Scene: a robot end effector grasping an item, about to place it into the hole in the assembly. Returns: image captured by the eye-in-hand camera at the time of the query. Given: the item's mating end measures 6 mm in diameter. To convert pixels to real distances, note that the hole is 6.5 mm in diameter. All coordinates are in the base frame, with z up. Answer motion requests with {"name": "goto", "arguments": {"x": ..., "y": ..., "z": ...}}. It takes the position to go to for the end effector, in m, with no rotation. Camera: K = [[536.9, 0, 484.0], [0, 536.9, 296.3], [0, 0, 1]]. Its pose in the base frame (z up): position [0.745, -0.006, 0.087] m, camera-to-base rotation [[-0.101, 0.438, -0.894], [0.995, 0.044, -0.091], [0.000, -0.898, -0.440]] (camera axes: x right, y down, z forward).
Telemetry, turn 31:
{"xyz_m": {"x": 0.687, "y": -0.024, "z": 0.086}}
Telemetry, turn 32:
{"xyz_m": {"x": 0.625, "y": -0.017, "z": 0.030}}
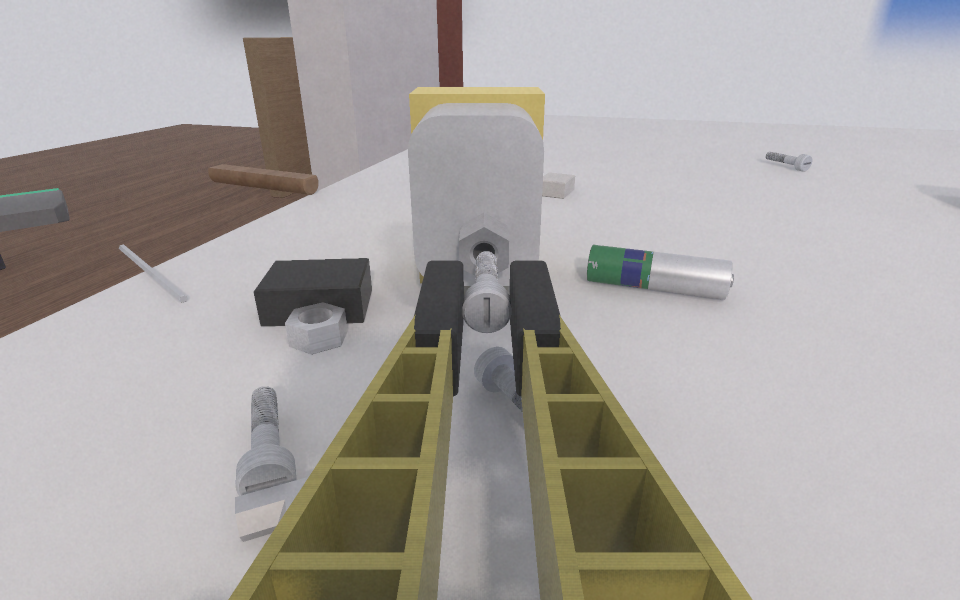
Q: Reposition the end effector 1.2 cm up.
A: {"name": "goto", "arguments": {"x": 0.625, "y": -0.017, "z": 0.042}}
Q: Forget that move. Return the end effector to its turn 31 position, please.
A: {"name": "goto", "arguments": {"x": 0.687, "y": -0.024, "z": 0.086}}
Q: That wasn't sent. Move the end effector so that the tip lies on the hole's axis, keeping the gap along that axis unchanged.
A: {"name": "goto", "arguments": {"x": 0.625, "y": -0.018, "z": 0.030}}
